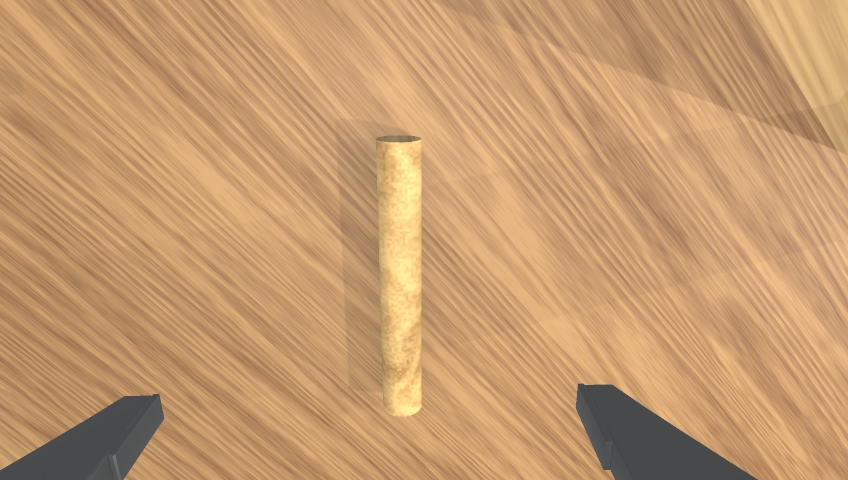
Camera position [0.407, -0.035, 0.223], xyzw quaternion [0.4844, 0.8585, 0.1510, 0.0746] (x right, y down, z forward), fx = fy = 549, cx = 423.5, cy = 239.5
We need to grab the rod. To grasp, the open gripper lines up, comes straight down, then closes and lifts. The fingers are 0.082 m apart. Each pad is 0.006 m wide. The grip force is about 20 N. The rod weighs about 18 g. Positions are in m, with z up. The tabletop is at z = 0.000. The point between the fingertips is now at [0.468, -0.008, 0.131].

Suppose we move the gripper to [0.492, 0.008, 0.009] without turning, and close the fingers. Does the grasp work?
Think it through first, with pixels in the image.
Open fingertips: [300, 286] and [493, 281]
Their height above the table: 0.009 m
Way in: clear.
The fingers overlap it by 0.008 m from their tips.
Width at the pads: 0.017 m
Once gripped, the pads press on it about 5° from head-on.
Weight: about 18 g
Center of mass: [400, 283], 0.000 m horizontally from the middle of where it's gripped
The pads can hold that.
Answer: Yes.

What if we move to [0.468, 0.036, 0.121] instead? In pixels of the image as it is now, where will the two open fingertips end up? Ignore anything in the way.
[364, 463] and [719, 453]

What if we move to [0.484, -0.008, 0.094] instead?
[196, 365] and [502, 358]
